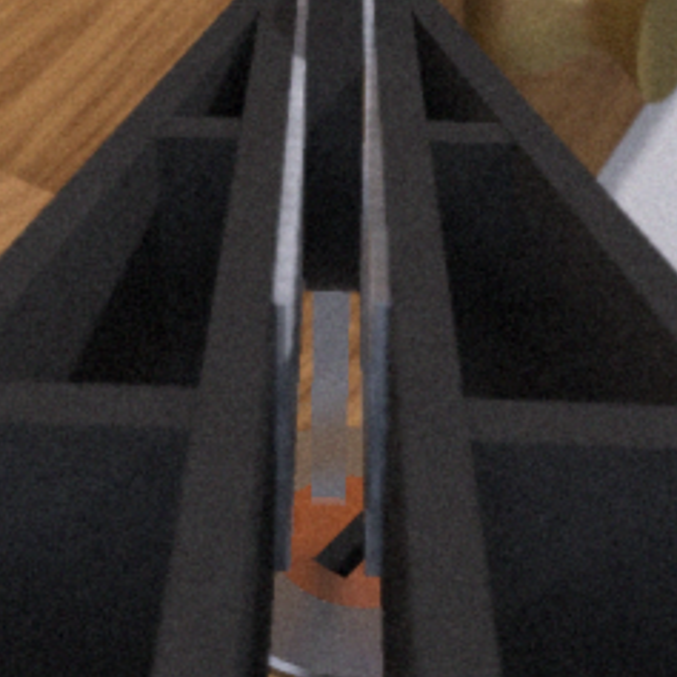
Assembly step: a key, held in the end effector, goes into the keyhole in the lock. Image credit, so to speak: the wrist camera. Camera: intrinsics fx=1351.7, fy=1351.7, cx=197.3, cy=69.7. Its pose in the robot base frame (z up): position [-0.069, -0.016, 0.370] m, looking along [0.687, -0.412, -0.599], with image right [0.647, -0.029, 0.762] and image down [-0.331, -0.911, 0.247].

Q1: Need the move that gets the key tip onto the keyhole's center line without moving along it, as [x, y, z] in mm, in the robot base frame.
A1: [0.6, 0.0, 2.4]
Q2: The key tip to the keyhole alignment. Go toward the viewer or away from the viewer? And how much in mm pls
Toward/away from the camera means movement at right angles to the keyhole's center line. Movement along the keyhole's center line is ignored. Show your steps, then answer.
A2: Tip at x=328, y=493, keyhole at x=359, y=538
Gap along the axis ≈ 3.4 mm
Pushed straight in, it lands at x=327, y=528
Its miss has a component of 8.0 px away from the viewer
Scale that way ≈ 9.63 px/mm
Offset = 8.0 / 9.63 = 0.8 mm
So: 0.8 mm toward
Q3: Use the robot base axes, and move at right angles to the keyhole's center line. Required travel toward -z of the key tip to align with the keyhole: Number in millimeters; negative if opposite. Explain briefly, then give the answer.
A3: Move to the right ≈ 2.4 mm, along [0.56, 0.00, 0.83]
Move away from the viewer ≈ -0.8 mm, along [0.83, 0.00, -0.56]
z: 2.4 × 0.83 + -0.8 × -0.56 = 2.4 mm
So: -2.4
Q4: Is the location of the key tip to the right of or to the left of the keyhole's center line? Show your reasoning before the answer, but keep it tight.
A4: Tip at x=328, y=493, keyhole at x=359, y=538
Gap along the axis ≈ 3.4 mm
Pushed straight in, it lands at x=327, y=528
Its miss has a component of 31.7 px to the left
Scale that way ≈ 13.42 px/mm
Offset = 31.7 / 13.42 = 2.4 mm
So: Left
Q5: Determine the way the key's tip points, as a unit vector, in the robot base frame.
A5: [0.00, -1.00, 0.00]
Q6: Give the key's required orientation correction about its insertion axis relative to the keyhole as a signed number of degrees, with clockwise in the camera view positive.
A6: 35°
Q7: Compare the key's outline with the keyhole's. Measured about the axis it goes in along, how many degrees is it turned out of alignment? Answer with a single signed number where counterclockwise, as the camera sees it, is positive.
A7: +35 degrees
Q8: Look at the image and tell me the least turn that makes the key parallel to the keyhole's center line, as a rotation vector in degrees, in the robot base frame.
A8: [0, 0, 0]
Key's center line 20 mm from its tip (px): x=331, y=265
